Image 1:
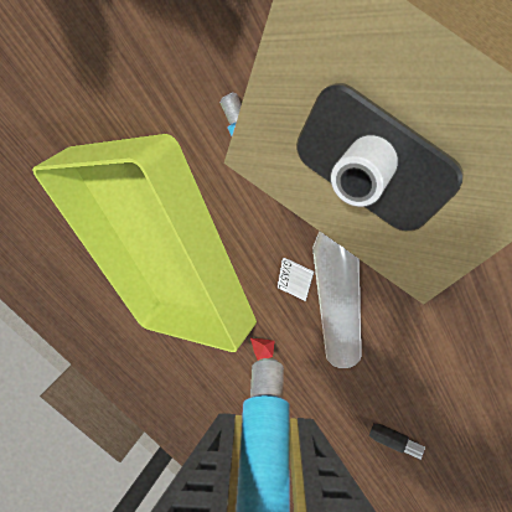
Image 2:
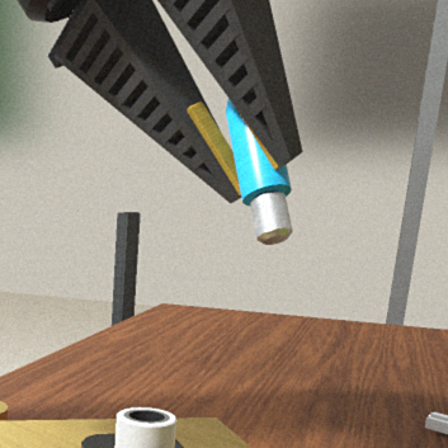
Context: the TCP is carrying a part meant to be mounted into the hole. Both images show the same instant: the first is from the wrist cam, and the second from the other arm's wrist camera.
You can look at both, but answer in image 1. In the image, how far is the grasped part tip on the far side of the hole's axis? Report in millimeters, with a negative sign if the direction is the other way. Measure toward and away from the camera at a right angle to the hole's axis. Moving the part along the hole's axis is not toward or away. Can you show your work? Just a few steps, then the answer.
Image 1: tip at (268, 363), hole at (355, 183)
Image 2: tip at (275, 240), hole at (146, 416)
Let g be the gap along the axis, d the offset away from image 1's camera, and s the offset to the right in image 1
s ≈ 8.7 mm
In image 1 it looks 59.8 mm out along the axis: 0.58 g + 0.81 d - 0.05 s = 59.8
In image 2 it looks 53.8 mm out along the axis: 0.95 g + 0.1 d + 0.28 s = 53.8
Solving: g = 50.0 mm, d = 38.6 mm
=> 38.6
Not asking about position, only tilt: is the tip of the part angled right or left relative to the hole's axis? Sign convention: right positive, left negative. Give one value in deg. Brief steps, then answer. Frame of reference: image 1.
Tip at (268, 363)
30 mm back along its center line: (264, 461)
If it were straight, that would be at (215, 444)
The difference has a component of 49.6 px right
At about 3.62 px/mm, that's 49.6 / 3.62 = 13.7 mm
Its tail end leans asin(13.7 / 30) = 27° that way, so its tip points left
=> -27
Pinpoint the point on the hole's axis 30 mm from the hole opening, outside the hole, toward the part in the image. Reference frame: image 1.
(316, 238)
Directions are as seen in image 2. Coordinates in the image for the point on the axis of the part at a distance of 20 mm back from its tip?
(263, 176)
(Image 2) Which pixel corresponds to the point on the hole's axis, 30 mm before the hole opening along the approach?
(153, 313)
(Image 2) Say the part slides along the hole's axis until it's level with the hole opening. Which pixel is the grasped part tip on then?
(257, 403)
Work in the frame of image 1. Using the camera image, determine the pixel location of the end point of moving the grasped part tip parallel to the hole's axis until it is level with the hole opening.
(329, 267)
